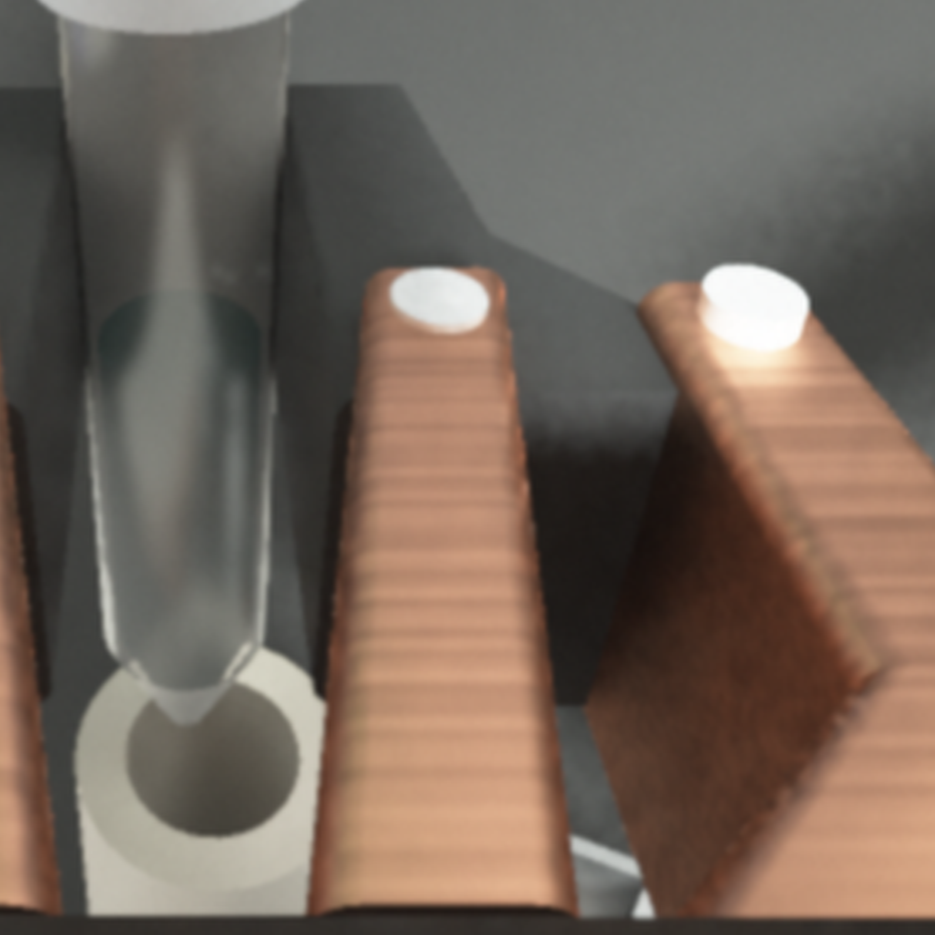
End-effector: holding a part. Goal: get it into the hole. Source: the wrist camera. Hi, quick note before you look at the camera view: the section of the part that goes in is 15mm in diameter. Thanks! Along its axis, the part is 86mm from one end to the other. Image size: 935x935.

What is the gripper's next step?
Move the part 2.6 mm right and 4.6 mm to the near side. Then slide it straight in.

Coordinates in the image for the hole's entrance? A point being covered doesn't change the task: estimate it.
[212, 753]

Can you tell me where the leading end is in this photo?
[186, 708]

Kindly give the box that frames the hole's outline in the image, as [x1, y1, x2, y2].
[125, 677, 299, 838]

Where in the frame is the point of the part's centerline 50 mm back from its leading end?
[178, 311]

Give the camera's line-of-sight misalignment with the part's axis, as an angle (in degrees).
34 deg

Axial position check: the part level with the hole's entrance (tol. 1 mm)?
yes

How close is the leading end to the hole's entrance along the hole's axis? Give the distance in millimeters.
0.4 mm

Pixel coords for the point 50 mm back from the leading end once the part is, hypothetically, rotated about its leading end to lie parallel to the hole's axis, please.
[182, 308]

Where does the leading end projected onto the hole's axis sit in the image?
[212, 750]

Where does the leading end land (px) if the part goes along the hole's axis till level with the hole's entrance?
[186, 711]
